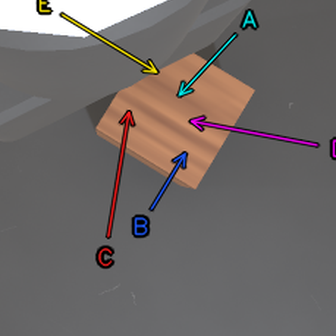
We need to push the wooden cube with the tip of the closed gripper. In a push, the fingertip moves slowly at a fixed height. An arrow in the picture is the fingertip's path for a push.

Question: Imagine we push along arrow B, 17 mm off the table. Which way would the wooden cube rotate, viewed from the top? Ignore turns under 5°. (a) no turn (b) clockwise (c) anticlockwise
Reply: c
